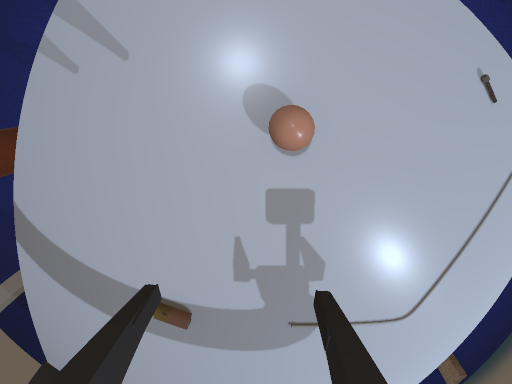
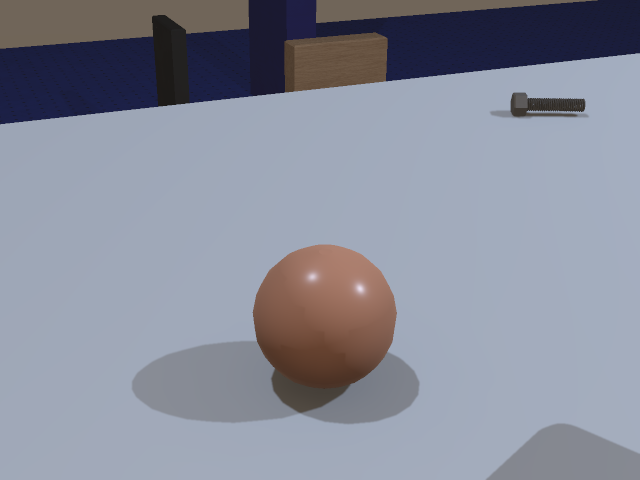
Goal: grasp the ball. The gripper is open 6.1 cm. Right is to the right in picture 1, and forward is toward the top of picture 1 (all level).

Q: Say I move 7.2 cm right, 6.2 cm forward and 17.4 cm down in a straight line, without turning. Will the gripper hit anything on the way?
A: Yes
